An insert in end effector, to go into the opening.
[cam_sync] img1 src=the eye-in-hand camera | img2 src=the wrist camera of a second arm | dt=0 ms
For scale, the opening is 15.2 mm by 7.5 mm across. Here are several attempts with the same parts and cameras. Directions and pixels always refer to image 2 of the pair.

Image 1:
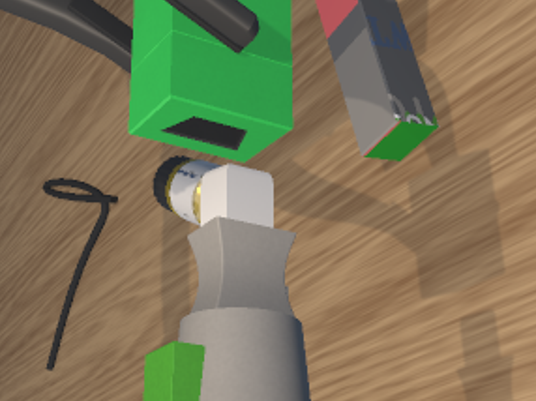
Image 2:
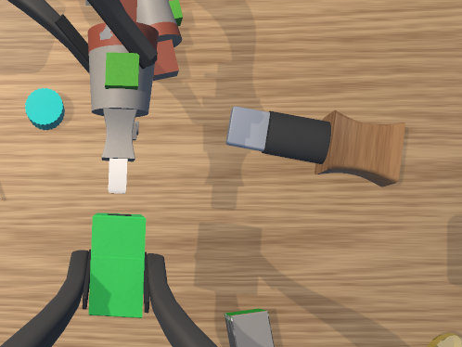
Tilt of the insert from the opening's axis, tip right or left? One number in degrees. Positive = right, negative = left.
0
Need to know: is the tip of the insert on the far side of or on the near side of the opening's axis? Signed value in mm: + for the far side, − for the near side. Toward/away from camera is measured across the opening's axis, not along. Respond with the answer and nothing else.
6
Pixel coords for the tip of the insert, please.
[116, 193]

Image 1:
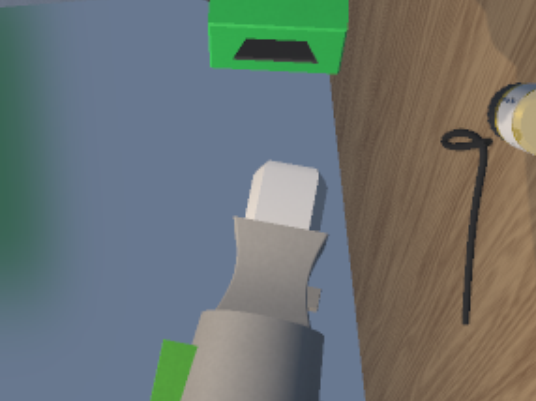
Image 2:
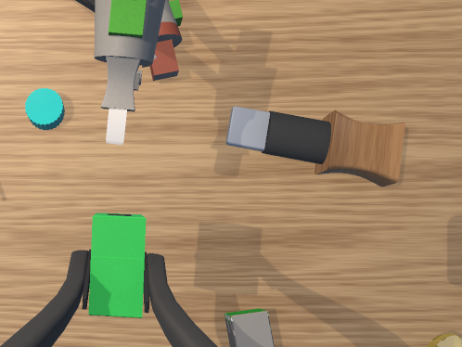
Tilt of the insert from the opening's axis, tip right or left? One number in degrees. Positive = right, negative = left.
-4
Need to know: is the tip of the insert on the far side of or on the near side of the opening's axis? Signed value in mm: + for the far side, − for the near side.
4
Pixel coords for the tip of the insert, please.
[114, 143]

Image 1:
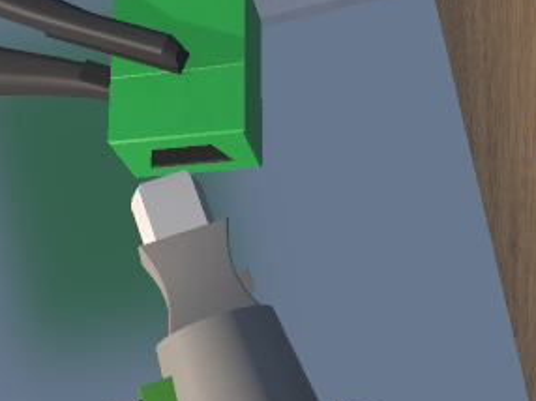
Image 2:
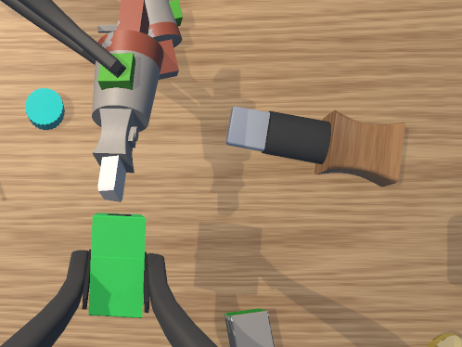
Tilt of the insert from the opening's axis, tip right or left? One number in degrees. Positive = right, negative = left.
-5
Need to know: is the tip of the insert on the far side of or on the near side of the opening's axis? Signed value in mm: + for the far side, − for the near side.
-3
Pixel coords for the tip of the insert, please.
[109, 195]
